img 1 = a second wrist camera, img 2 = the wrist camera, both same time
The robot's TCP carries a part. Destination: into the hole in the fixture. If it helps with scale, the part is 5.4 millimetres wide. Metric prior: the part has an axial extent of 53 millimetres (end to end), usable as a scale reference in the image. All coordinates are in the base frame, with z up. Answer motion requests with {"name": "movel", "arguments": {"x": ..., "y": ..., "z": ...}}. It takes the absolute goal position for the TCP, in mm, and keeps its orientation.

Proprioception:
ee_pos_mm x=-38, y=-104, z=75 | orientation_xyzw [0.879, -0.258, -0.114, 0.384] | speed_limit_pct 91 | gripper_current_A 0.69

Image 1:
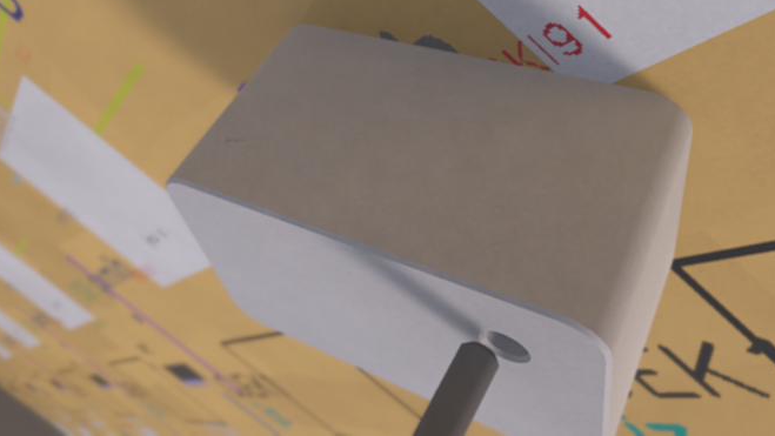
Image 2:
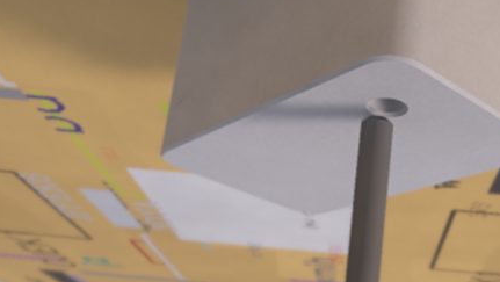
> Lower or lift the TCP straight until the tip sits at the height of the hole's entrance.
{"name": "movel", "arguments": {"x": -38, "y": -104, "z": 74}}

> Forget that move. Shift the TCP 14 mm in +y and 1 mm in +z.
{"name": "movel", "arguments": {"x": -38, "y": -90, "z": 76}}
